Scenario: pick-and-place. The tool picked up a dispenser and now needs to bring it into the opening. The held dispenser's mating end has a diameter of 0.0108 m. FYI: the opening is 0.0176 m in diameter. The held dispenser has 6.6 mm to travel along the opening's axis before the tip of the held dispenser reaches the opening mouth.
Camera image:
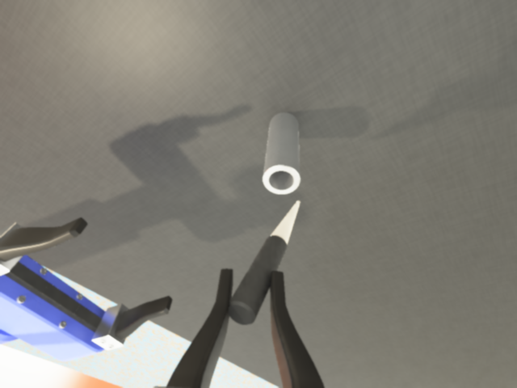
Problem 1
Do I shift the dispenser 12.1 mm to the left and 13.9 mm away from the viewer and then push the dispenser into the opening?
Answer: No. That move goes the wrong way. Tilt the dispenser's rear end 14° to the right and 17° away from the viewer, pivoting on its leading end. Move the dispenser 12.1 mm to the left and 13.9 mm toward the viewer. Then guide it straight in.
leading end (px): (298,202)
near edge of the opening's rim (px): (281,170)
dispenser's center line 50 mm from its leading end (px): (278,241)
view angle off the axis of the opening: 39°
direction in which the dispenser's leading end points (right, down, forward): [0.36, -0.42, 0.84]
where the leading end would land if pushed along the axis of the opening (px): (298,195)
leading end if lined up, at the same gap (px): (281,186)
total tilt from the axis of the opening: 22°
